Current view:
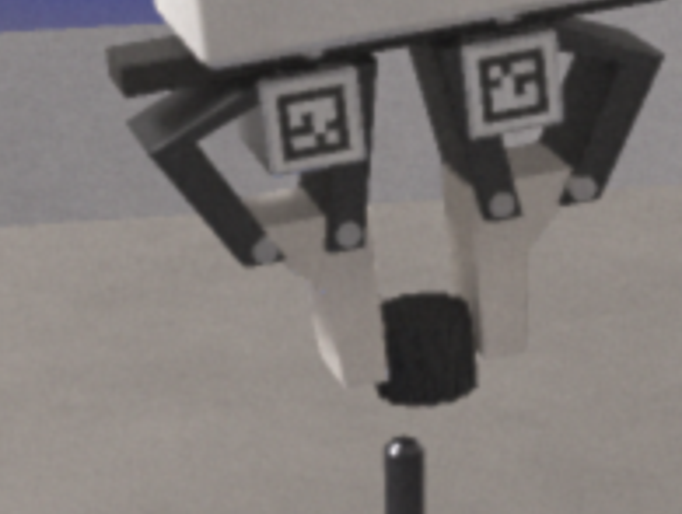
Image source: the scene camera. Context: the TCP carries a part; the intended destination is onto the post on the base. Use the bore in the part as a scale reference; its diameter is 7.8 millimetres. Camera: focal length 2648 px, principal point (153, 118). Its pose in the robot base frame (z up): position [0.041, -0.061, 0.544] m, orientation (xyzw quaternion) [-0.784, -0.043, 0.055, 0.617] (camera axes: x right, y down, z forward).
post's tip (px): (404, 440)
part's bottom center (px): (427, 386)
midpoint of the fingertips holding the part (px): (423, 353)
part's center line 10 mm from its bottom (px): (421, 336)
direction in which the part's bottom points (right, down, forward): [0.13, 0.95, 0.29]
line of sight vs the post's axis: 70°
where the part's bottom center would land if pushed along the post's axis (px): (427, 423)
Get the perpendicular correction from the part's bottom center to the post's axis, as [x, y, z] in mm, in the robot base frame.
[-3.9, -9.0, 0.0]
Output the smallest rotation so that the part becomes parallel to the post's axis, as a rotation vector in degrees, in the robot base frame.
[-5, 5, 0]
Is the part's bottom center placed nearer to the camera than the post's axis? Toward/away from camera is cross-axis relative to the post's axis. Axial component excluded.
no
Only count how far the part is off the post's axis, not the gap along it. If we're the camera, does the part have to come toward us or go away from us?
toward us
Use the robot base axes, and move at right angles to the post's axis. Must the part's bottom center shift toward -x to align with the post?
yes
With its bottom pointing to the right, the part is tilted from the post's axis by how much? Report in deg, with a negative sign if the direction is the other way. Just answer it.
5
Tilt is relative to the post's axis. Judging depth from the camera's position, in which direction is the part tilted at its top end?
Toward the camera's position
